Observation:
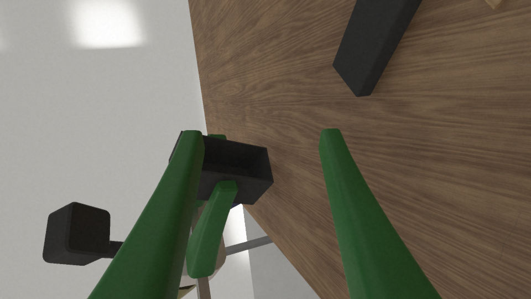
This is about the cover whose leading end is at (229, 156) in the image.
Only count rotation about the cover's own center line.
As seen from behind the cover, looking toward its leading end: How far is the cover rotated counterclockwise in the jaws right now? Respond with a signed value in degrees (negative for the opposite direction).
6

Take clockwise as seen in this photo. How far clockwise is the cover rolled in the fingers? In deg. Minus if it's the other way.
6

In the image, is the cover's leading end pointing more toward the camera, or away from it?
Toward

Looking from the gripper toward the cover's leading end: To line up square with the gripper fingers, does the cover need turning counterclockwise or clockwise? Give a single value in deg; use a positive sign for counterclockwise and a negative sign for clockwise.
-6
